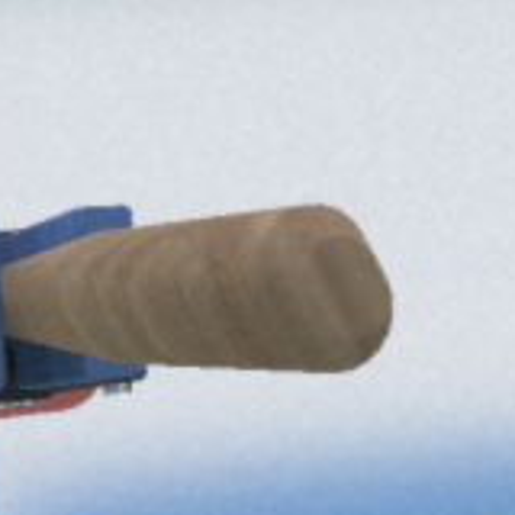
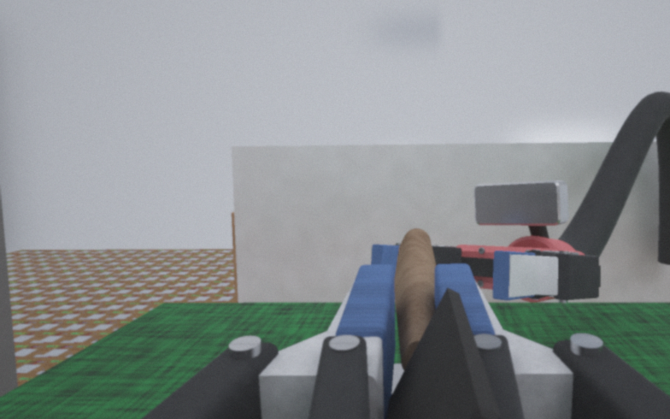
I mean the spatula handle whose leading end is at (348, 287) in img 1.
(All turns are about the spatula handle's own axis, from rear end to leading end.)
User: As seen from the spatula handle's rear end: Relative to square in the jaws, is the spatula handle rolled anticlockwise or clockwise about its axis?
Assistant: clockwise
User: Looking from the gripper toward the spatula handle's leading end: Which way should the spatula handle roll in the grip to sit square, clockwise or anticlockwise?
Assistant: anticlockwise
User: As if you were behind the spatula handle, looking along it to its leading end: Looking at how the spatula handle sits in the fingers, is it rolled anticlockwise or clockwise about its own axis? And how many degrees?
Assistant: clockwise, 27°
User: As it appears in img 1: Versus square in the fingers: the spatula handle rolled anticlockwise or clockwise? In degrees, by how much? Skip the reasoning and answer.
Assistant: anticlockwise, 27°
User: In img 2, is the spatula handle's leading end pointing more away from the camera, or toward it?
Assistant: away
